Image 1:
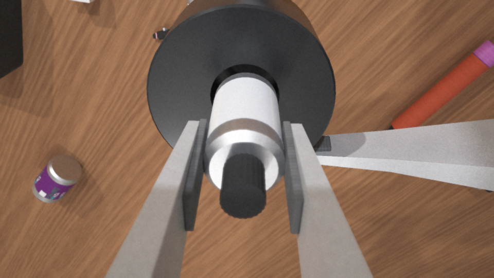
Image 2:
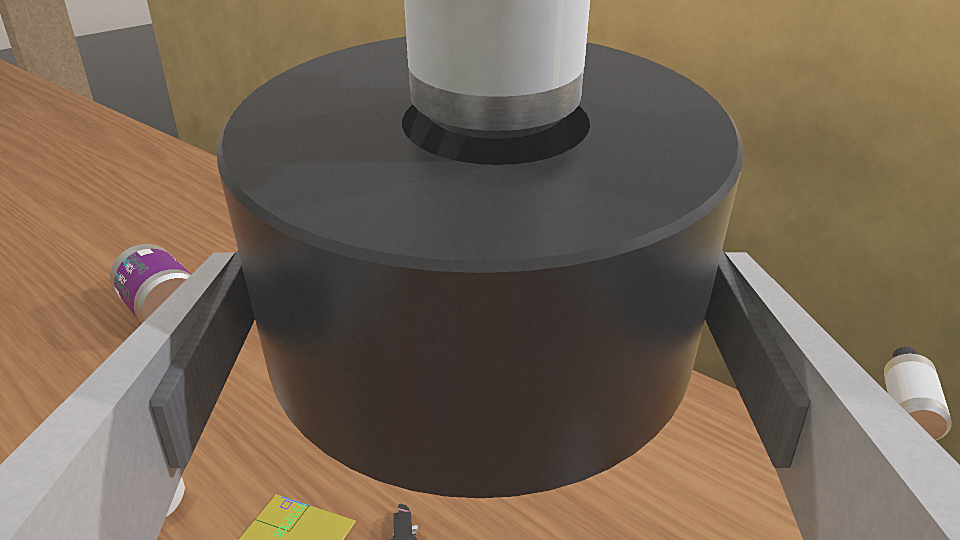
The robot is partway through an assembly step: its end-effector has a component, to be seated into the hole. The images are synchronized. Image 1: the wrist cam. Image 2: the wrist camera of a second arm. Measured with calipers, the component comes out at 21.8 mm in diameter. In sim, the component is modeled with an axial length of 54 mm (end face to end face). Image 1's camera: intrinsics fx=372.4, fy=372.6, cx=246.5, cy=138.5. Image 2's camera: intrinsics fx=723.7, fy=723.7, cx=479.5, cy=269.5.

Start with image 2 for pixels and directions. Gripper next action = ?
It's lined up and straight, so slide it straight in.
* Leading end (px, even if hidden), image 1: (245, 99)
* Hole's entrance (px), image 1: (244, 97)
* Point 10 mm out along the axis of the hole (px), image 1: (244, 110)
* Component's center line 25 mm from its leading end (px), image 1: (244, 136)
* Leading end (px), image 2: (495, 107)
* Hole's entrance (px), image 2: (495, 119)
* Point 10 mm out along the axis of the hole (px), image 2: (496, 44)
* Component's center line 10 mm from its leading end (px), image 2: (496, 30)
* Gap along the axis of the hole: 1.9 mm
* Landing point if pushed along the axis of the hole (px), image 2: (495, 121)
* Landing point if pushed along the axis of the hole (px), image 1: (246, 97)

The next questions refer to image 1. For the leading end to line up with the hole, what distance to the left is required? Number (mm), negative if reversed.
0.4
